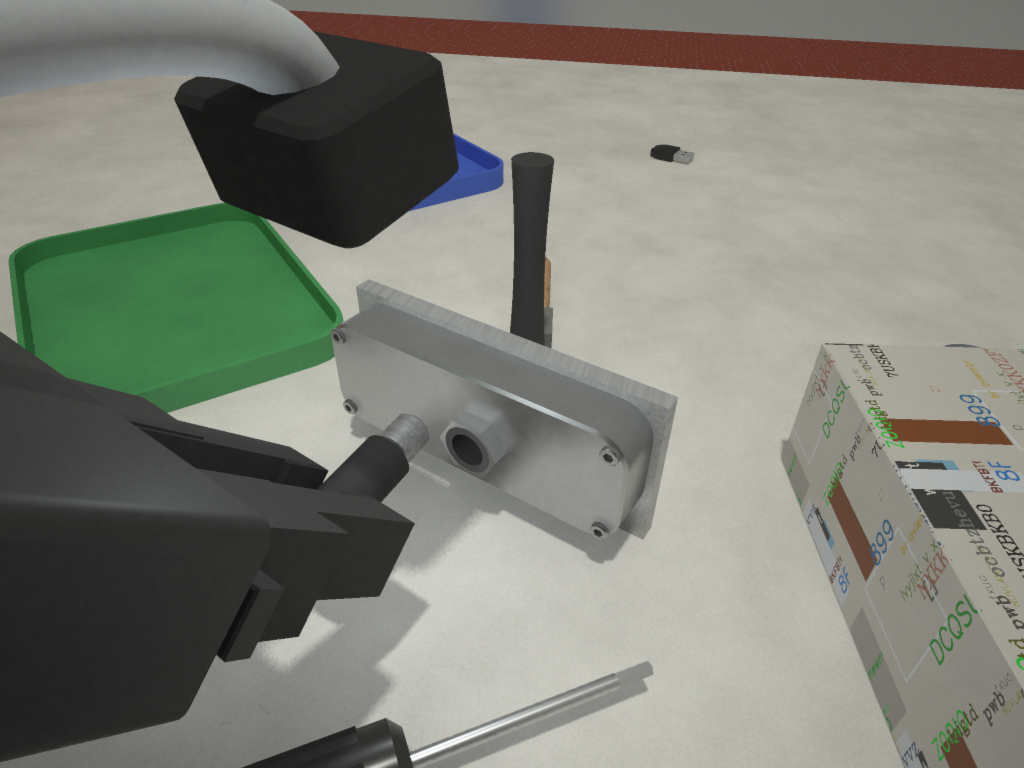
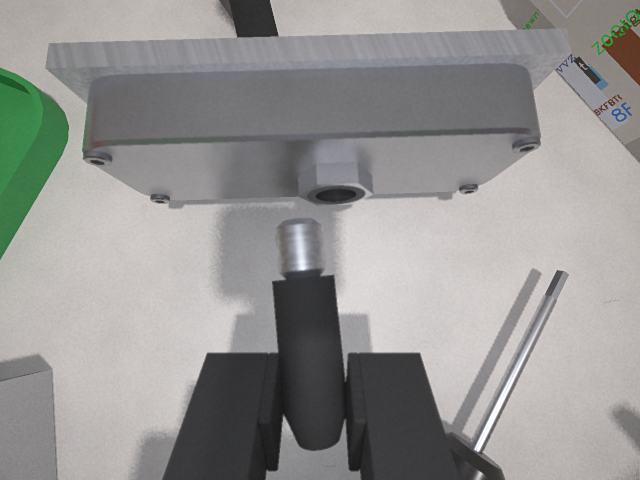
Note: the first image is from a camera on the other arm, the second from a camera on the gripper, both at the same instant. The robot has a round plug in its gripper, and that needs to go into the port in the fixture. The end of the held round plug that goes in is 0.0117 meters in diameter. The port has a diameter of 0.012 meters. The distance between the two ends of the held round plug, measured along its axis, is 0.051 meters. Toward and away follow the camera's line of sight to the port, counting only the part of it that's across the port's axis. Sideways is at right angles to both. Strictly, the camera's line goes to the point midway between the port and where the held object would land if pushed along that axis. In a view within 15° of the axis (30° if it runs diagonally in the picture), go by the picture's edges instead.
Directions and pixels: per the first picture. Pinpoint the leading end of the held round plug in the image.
[416, 425]
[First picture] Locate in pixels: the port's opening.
[467, 450]
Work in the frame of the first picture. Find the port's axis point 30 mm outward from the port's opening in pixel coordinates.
[403, 509]
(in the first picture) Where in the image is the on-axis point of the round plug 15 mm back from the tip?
[385, 457]
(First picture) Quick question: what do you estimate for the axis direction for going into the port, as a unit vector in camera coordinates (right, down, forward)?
[0.56, -0.50, 0.66]
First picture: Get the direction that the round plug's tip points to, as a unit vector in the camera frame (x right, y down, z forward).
[0.50, -0.58, 0.65]
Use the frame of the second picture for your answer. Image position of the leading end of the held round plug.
[297, 221]
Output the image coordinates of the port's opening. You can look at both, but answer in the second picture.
[336, 195]
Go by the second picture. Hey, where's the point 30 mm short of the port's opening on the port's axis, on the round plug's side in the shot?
[340, 299]
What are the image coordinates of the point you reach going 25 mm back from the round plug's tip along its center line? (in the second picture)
[307, 323]
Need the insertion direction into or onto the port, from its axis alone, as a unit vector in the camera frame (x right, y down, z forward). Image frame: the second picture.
[-0.03, -0.98, 0.19]
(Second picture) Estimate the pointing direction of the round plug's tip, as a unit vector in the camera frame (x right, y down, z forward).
[-0.10, -0.99, 0.11]
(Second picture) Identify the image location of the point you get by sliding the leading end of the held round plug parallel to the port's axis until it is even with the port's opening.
[297, 180]
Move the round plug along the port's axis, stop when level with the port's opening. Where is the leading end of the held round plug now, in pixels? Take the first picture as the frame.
[438, 406]
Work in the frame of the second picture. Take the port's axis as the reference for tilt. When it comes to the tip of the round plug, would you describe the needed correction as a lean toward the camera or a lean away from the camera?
Away
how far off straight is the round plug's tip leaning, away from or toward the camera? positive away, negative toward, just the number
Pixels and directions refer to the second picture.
-4°
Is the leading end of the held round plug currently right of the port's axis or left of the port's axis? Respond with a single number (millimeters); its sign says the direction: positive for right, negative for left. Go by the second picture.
-10.5
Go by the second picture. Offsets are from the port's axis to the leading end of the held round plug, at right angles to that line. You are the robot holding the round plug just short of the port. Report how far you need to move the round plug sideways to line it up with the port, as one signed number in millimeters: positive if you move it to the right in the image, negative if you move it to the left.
+10.5 mm
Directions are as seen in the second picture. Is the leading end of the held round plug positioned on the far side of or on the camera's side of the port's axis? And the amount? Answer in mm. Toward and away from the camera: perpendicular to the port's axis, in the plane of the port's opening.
12.7 mm to the camera's side
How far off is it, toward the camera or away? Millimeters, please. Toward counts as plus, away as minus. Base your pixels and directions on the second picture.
+12.7 mm
